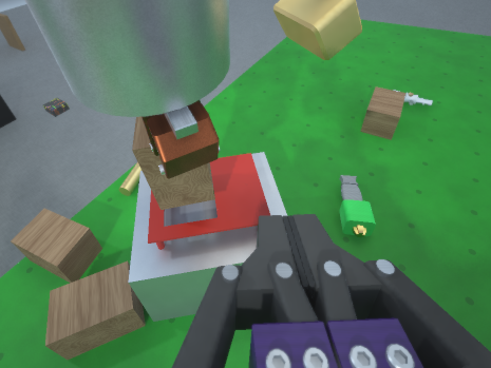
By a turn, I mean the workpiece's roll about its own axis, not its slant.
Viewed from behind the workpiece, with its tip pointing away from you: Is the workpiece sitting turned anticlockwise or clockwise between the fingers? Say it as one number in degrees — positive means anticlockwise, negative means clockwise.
-17
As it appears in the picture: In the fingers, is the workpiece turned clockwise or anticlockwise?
clockwise
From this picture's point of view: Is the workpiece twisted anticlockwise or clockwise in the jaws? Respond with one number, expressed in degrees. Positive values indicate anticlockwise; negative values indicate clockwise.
-17
